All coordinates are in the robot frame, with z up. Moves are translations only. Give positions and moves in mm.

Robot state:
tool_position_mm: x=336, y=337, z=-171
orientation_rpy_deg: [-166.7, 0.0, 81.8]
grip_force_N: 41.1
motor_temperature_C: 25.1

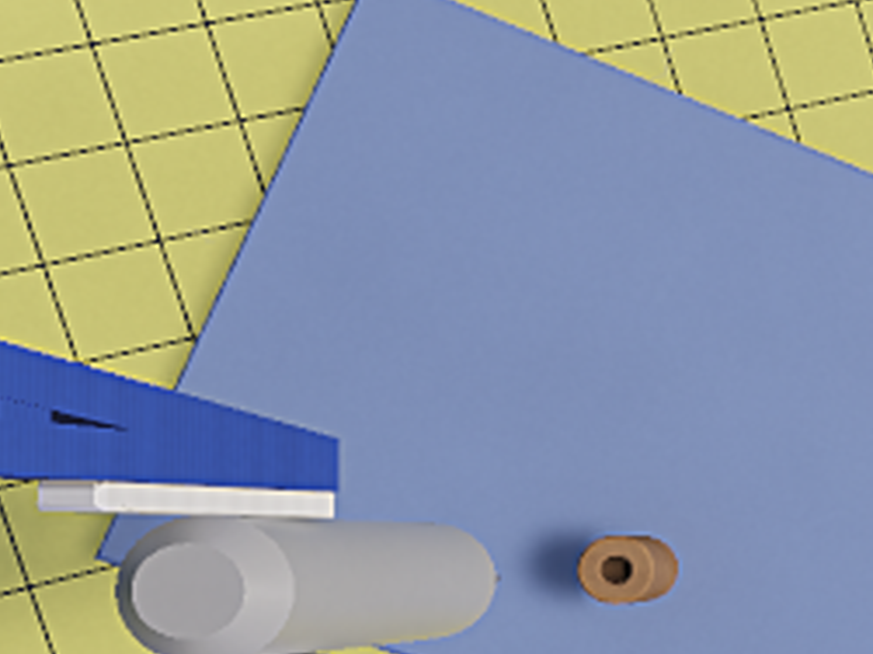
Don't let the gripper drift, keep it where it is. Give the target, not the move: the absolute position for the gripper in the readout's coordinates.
x=336, y=337, z=-171
